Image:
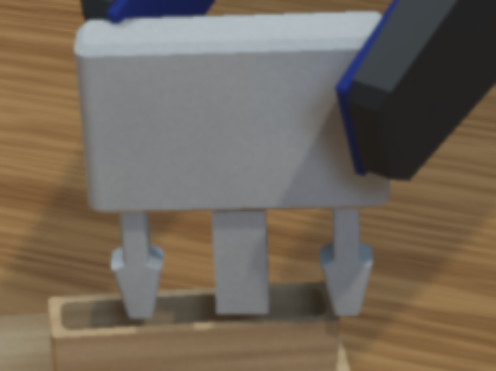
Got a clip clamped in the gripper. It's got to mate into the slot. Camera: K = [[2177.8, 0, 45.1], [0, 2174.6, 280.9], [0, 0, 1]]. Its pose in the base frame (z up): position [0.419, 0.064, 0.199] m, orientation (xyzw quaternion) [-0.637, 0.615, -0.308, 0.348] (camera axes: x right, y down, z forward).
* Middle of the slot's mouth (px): x=192, y=308
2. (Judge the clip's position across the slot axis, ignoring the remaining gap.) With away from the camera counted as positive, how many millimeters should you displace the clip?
1.3 mm
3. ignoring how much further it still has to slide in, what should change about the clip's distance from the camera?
make it farther
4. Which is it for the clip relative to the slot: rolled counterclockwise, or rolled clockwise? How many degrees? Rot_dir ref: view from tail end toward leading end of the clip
Clockwise, 9 degrees
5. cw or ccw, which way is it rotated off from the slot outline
cw
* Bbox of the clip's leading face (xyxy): [127, 292, 359, 318]
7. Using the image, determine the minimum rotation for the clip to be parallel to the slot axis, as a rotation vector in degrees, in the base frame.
[3, 1, 0]
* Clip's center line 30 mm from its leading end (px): x=234, y=99
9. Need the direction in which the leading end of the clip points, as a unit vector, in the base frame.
[0.01, -0.05, -1.00]
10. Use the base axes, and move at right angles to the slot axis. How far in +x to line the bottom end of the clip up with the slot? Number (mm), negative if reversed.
1.4
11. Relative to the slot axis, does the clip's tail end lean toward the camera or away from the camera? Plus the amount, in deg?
Toward, 1 degree
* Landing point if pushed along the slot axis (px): x=243, y=315
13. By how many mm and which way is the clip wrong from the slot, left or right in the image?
6.3 mm right
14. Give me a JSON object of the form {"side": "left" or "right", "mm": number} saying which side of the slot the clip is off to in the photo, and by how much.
{"side": "right", "mm": 6.3}
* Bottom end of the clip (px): x=243, y=305
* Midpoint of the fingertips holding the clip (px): x=233, y=95
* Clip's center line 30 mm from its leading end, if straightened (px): x=247, y=96
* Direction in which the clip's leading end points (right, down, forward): [0.09, 0.81, 0.57]
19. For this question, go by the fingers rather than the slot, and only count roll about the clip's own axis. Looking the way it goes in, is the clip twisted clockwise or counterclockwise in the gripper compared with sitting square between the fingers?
It's twisted counterclockwise in the gripper.
